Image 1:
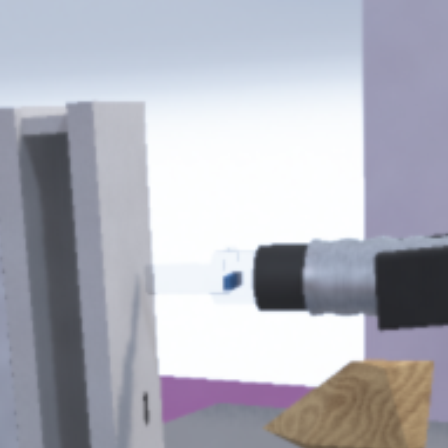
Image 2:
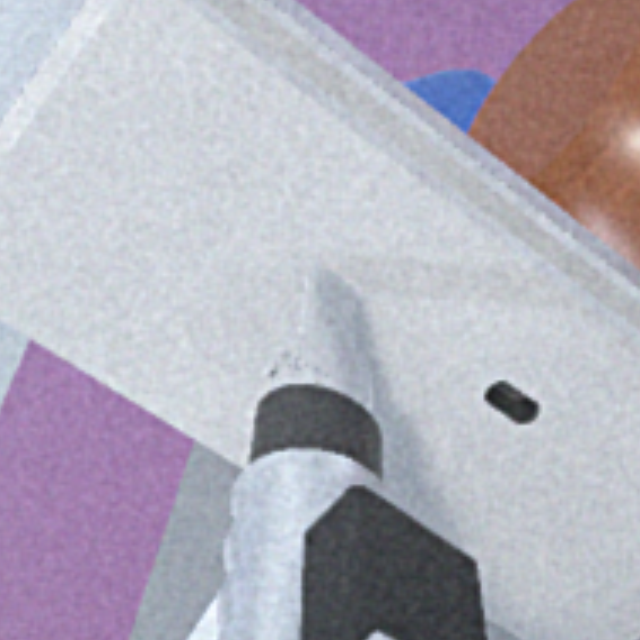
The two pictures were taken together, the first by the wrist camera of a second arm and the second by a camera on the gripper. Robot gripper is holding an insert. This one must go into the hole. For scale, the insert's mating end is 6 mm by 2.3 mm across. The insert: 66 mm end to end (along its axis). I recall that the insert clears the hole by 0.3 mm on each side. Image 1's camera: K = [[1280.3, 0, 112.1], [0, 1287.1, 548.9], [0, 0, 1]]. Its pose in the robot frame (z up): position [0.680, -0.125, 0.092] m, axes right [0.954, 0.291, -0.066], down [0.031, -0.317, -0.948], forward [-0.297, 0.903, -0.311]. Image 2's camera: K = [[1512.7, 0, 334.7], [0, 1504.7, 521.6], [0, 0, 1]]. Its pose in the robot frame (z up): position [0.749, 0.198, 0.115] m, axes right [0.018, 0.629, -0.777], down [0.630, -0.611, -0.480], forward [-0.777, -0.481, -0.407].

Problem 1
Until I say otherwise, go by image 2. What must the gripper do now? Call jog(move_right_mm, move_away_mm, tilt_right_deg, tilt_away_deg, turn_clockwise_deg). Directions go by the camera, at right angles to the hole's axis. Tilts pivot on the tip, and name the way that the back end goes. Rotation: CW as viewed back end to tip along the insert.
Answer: jog(17.6, 20.9, 6, -6, 1)
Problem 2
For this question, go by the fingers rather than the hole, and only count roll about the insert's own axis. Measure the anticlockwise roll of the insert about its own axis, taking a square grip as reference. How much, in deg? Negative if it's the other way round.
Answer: 1.1
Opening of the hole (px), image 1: (146, 408)
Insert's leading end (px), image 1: (146, 278)
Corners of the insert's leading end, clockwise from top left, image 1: (144, 264), (148, 263), (149, 292), (145, 293)
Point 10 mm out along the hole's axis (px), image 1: (191, 408)
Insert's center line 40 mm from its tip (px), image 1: (336, 277)
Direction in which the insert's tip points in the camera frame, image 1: [-0.92, -0.08, 0.40]
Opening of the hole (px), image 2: (512, 403)
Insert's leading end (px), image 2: (331, 281)
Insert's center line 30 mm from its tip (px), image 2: (316, 468)
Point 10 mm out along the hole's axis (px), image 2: (524, 451)
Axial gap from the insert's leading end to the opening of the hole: 2 mm
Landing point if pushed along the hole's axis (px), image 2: (330, 274)
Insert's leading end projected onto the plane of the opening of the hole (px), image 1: (138, 278)
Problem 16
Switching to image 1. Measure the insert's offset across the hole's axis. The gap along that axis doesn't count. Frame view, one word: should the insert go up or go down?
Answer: down
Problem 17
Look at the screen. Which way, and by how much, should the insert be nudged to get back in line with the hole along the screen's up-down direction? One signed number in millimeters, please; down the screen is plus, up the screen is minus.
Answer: +27 mm
